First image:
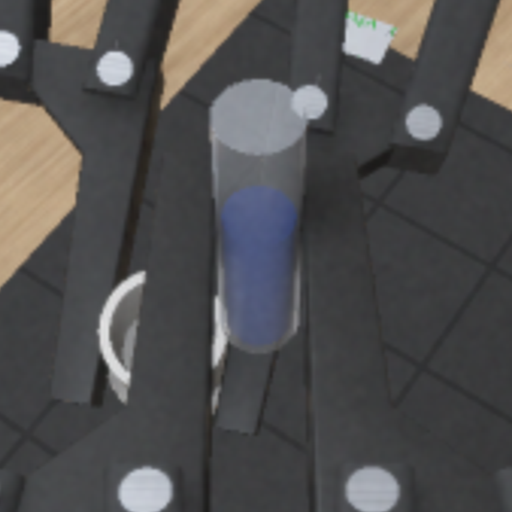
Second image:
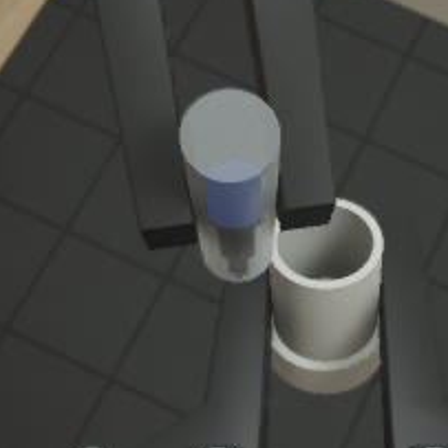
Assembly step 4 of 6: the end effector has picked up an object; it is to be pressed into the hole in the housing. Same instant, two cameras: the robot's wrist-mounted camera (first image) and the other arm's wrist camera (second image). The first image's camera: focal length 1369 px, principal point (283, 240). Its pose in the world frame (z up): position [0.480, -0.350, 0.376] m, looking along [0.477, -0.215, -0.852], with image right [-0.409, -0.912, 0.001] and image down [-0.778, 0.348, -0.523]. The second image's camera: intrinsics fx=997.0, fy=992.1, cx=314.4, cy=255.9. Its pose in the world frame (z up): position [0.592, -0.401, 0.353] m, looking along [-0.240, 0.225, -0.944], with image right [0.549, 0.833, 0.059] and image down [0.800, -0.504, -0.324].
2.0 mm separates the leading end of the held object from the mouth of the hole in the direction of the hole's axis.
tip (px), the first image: (259, 322)
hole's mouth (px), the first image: (162, 330)
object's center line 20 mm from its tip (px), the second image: (234, 200)
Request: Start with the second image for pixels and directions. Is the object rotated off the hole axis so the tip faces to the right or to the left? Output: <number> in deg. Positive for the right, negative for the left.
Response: -2
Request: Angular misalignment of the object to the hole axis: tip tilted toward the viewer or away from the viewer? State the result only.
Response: away
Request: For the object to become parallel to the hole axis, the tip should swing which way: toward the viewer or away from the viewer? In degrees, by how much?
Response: 22° toward
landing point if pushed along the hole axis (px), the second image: (238, 258)
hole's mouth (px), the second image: (325, 241)
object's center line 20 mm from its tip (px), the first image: (259, 228)
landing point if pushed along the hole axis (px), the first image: (259, 325)
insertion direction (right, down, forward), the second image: [0.01, 0.60, 0.80]
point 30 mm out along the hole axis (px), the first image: (142, 283)
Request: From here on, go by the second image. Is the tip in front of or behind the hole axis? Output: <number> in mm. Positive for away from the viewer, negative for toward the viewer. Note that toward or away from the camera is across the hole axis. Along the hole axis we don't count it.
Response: -1.9
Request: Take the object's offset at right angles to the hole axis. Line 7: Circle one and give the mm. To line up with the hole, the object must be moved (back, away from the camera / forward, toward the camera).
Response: Back, away from the camera, 1.9 mm
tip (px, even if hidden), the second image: (237, 249)
